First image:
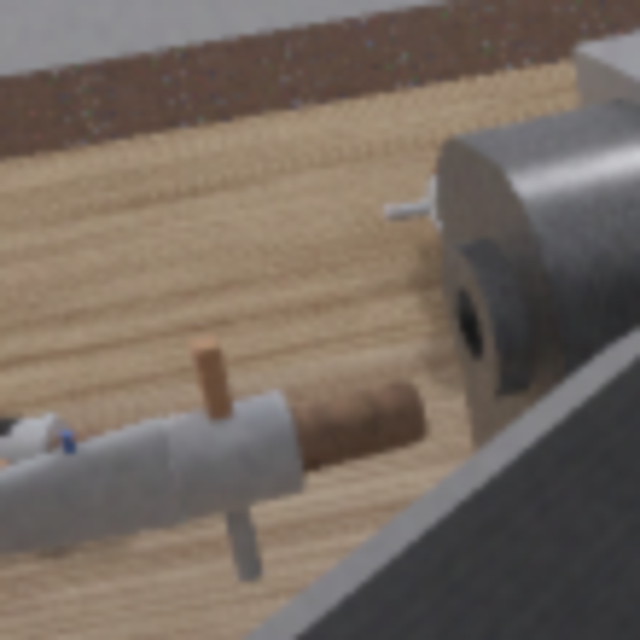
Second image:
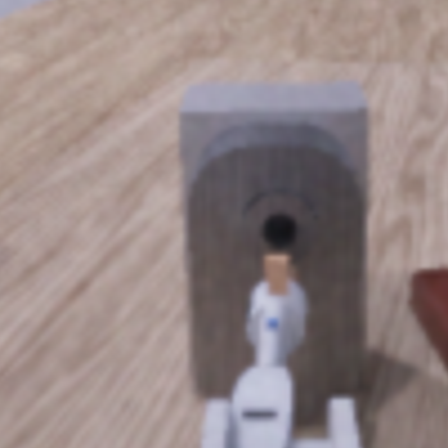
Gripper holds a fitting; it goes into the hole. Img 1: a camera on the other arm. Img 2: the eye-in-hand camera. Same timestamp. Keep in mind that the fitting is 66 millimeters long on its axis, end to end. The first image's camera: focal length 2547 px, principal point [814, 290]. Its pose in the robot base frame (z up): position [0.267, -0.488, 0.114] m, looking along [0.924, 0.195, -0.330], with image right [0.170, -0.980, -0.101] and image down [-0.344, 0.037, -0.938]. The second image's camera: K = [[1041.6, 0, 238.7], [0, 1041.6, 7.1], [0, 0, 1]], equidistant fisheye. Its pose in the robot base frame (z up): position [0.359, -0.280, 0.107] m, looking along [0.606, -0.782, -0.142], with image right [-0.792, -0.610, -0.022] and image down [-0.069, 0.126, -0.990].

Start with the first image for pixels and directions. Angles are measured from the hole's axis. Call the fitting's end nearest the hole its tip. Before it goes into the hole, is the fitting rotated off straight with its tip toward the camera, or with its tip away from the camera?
It's rotated with its tip toward the camera.

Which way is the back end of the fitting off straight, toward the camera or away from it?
Away from the camera, by 3°.

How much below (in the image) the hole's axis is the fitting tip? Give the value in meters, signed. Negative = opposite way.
0.0060

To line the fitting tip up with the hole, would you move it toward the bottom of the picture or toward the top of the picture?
up

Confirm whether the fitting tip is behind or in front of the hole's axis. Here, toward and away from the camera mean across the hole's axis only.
behind
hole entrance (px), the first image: [469, 323]
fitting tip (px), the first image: [419, 409]
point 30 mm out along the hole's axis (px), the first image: [112, 412]
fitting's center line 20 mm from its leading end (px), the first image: [181, 469]
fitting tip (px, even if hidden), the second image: [282, 275]
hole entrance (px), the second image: [279, 230]
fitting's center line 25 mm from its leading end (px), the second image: [274, 342]
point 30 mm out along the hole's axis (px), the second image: [280, 301]
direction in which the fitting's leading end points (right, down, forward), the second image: [0.09, -0.16, 0.98]
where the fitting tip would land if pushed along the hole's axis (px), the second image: [282, 263]
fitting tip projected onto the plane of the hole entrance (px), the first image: [481, 393]
